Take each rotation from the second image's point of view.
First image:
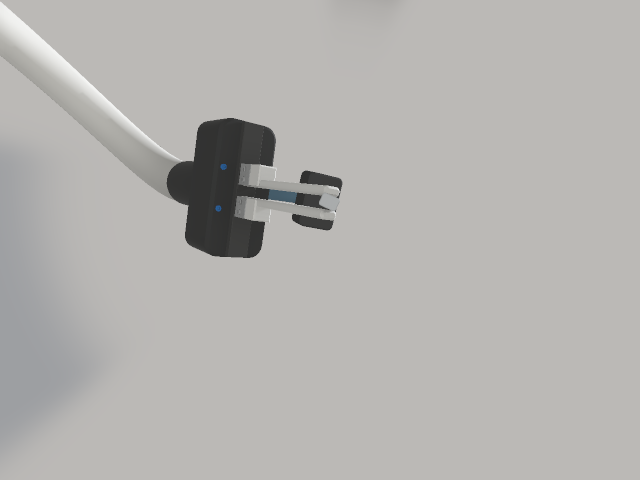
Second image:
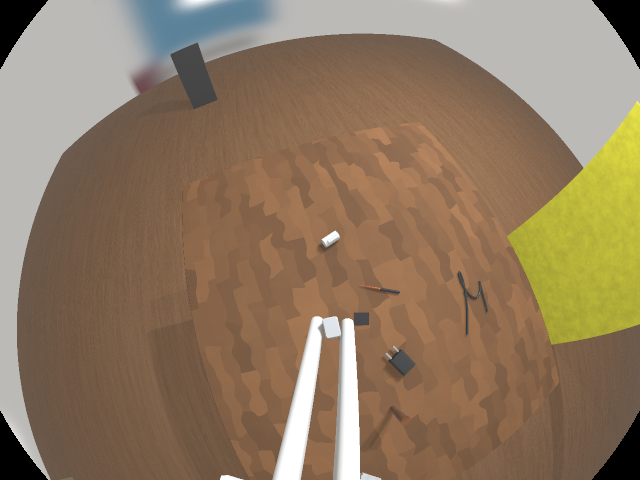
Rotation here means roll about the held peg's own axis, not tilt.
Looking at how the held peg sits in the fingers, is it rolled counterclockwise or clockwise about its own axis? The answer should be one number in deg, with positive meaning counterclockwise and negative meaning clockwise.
+16
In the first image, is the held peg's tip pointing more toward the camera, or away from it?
Toward
